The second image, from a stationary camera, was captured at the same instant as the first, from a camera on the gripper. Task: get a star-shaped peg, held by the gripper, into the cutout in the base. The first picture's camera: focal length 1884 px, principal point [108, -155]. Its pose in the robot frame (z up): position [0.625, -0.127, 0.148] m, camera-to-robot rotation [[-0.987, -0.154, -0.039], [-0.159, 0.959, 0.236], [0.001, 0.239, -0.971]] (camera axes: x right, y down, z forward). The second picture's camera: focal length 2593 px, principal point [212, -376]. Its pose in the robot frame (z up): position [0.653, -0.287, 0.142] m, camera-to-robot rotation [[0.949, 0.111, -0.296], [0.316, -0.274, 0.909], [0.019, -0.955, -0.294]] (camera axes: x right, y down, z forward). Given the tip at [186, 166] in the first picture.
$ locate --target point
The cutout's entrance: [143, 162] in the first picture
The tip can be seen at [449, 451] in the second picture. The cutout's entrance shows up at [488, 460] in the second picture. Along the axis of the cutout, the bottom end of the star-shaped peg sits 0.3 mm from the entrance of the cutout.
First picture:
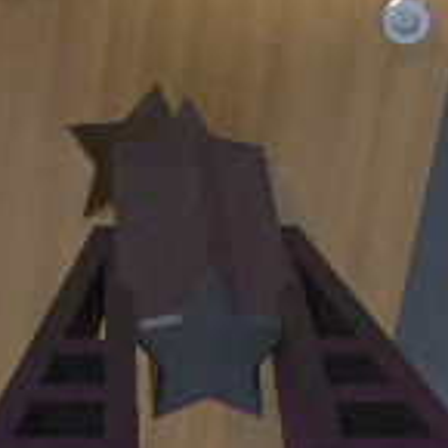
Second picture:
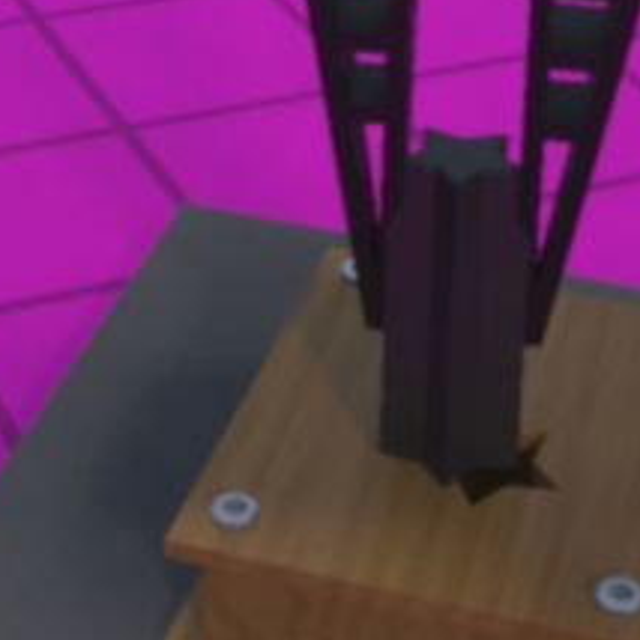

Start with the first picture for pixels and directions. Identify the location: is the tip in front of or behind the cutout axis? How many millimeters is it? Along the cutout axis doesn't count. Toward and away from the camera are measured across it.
behind, 0.6 mm

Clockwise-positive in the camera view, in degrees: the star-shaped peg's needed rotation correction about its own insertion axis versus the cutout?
9.1°

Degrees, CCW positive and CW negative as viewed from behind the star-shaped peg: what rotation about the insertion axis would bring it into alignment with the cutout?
-9.1°

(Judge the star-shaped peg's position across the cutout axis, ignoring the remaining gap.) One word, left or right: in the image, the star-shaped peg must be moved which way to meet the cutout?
left

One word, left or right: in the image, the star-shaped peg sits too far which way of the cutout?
right

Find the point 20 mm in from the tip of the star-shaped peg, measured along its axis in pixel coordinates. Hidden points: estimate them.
[198, 266]

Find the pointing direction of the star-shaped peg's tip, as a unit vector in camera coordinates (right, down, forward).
[-0.01, -0.27, 0.96]

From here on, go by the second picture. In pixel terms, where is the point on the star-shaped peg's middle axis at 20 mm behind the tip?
[456, 281]

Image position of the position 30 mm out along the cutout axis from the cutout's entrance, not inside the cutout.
[504, 205]

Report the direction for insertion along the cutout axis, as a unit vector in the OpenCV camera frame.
[-0.02, 0.96, 0.29]

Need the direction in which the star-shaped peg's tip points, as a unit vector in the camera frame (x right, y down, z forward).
[-0.01, 0.96, 0.27]

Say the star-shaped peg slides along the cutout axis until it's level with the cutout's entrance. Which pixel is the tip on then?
[449, 454]

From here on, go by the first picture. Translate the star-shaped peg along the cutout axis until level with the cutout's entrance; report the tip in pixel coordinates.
[186, 165]
